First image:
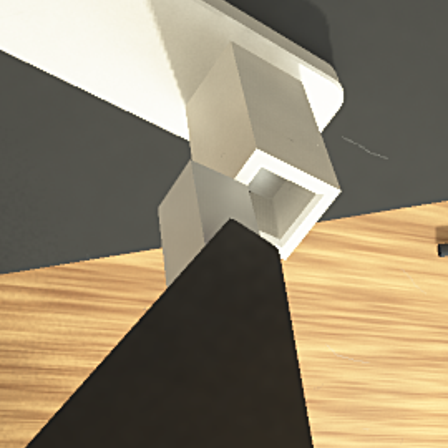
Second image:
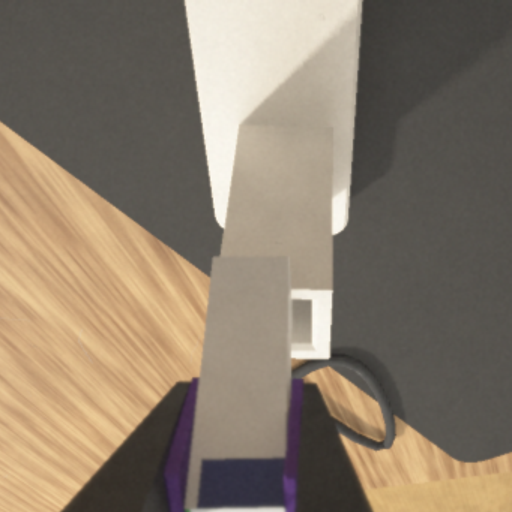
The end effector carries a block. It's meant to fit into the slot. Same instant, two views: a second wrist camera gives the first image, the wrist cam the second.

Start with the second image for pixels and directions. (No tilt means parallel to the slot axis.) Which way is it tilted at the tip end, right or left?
left
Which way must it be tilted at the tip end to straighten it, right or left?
right
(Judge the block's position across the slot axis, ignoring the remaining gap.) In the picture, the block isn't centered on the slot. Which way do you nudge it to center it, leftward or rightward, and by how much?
Rightward, 5.2 mm
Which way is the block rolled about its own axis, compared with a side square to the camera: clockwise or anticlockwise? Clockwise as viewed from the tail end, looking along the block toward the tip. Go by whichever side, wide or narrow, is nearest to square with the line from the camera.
Anticlockwise
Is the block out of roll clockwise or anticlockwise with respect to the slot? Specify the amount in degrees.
1° anticlockwise
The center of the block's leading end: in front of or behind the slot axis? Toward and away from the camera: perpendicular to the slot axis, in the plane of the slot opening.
In front
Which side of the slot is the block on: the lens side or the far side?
the lens side
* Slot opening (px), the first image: [271, 207]
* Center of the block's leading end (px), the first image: [203, 196]
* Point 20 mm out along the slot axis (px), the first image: [284, 260]
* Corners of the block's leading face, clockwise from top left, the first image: [190, 159], [247, 184], [214, 231], [157, 208]
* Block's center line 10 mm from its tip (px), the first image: [207, 221]
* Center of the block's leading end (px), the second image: [254, 282]
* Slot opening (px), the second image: [276, 325]
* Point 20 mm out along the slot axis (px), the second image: [270, 403]
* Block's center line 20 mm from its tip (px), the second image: [249, 365]
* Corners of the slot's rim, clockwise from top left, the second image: [237, 301], [312, 303], [311, 348], [242, 346]
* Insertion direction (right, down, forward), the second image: [0.00, -0.80, 0.60]
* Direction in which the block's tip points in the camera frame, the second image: [-0.03, -0.80, 0.59]
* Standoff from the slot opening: 2.4 mm
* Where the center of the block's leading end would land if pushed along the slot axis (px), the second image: [255, 273]
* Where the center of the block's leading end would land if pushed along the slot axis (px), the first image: [202, 190]
